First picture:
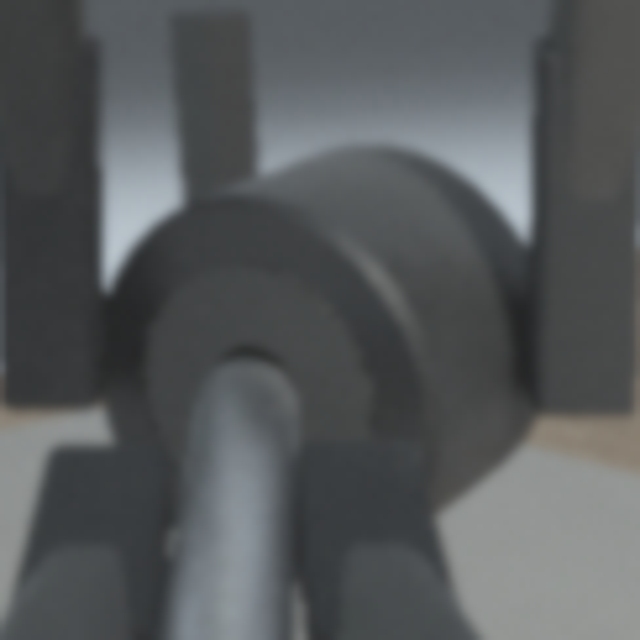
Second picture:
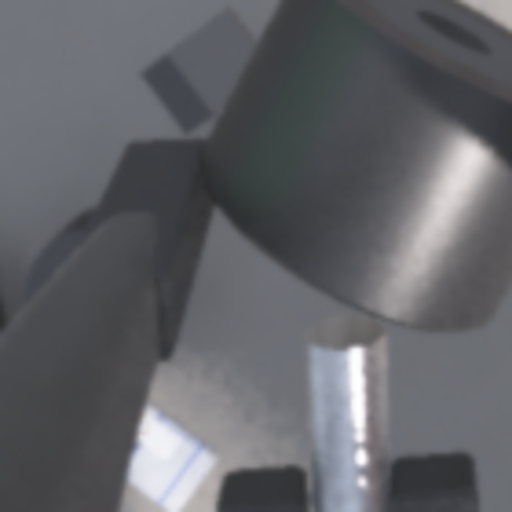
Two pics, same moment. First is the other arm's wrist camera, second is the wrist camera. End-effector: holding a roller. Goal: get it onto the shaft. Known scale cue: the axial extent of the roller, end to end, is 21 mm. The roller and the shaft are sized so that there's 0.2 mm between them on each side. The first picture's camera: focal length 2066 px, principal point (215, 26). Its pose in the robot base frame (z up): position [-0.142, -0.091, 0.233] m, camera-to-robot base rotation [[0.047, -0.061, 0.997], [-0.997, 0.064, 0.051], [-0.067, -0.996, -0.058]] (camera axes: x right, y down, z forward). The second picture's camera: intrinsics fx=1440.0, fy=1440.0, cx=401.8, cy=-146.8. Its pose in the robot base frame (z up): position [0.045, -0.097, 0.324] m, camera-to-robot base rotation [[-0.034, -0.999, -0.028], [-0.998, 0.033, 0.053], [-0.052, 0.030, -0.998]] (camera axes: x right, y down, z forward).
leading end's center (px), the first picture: (254, 394)
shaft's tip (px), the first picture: (246, 409)
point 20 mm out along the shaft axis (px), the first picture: (253, 326)
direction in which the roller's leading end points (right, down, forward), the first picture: [-0.53, 0.14, -0.83]
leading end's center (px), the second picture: (345, 233)
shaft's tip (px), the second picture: (345, 332)
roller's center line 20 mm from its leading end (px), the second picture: (450, 39)
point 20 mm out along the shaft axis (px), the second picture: (335, 112)
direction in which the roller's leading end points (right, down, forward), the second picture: [-0.46, 0.88, 0.11]
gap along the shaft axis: 8.4 mm
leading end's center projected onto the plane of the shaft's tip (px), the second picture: (349, 323)
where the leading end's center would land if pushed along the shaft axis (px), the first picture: (251, 433)
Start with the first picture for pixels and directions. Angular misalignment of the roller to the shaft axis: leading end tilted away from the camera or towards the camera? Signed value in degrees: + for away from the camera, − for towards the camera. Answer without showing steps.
4
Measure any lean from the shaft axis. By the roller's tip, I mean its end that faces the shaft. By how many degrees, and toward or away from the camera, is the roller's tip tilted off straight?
4 degrees, away from the camera.
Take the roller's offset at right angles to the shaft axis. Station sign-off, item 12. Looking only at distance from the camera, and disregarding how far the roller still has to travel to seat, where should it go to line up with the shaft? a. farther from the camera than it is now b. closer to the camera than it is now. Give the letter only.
b
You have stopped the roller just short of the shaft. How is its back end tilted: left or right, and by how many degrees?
Right, 30°
